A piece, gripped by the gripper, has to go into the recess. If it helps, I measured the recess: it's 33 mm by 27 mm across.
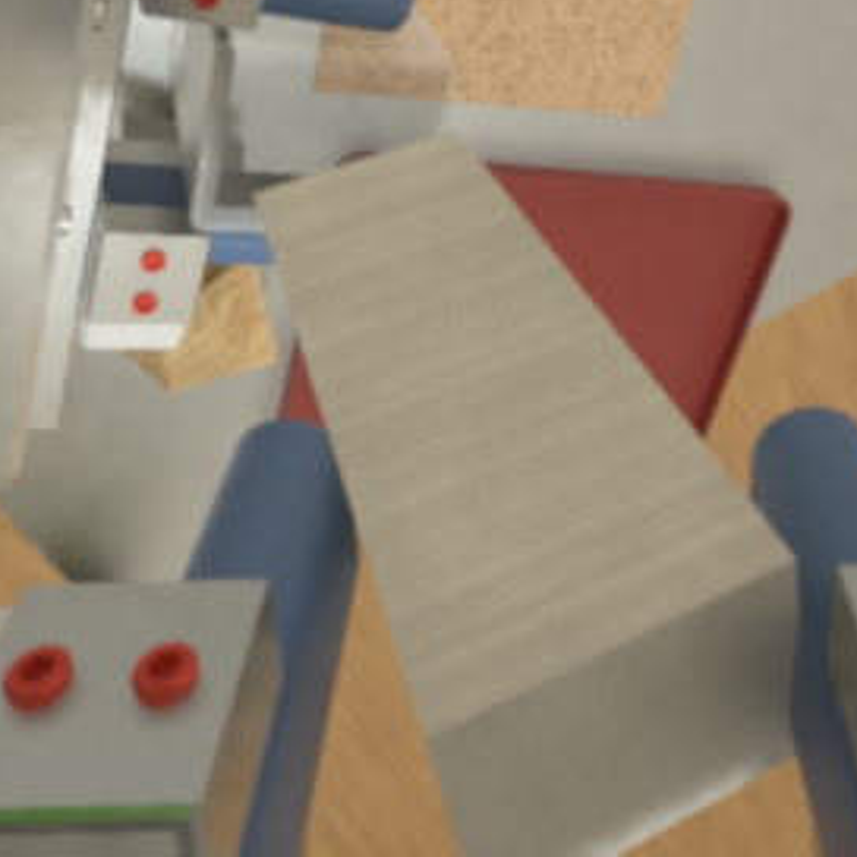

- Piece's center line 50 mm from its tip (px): (485, 446)
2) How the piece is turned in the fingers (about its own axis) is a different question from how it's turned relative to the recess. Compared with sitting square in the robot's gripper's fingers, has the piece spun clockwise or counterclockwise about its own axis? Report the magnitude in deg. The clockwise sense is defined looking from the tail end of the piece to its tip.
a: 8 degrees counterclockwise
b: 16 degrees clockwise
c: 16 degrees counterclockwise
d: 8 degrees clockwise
a
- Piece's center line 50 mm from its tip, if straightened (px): (475, 465)
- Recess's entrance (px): (328, 144)
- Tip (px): (375, 230)
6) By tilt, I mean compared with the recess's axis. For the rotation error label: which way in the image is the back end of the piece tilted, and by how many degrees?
Right, 2°
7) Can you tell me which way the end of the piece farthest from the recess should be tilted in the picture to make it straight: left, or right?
Left
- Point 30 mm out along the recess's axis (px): (366, 238)
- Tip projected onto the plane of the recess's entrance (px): (345, 160)
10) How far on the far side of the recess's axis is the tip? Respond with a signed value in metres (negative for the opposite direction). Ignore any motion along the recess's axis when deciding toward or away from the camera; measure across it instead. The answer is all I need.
0.0039
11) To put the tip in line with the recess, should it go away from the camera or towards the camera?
Towards
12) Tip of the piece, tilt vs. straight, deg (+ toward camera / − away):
-2°
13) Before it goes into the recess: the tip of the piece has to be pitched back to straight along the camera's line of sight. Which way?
Toward the lens
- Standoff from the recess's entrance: 0.0232 m
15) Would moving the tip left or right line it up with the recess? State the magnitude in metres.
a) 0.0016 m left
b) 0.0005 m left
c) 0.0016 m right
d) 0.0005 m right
a
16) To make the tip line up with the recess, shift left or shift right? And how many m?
Left, 0.0016 m
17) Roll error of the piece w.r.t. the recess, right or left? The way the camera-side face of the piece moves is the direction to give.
Left
